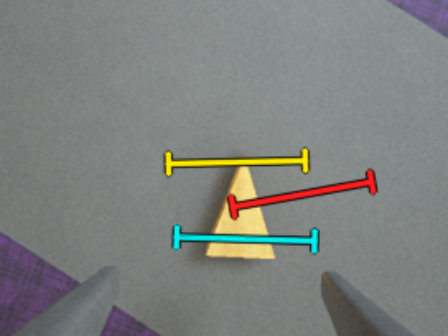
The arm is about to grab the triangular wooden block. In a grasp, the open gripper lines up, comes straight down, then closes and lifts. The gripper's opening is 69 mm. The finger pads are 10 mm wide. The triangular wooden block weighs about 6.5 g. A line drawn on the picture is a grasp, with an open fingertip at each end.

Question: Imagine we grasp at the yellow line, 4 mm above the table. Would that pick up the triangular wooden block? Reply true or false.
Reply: true
